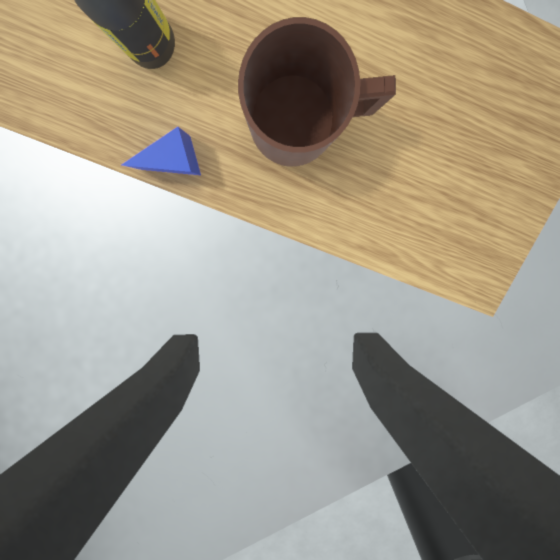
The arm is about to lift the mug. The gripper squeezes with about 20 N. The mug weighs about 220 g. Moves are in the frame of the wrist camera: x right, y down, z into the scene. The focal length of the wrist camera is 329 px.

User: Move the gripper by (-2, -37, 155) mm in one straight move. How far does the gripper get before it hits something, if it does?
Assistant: All the way
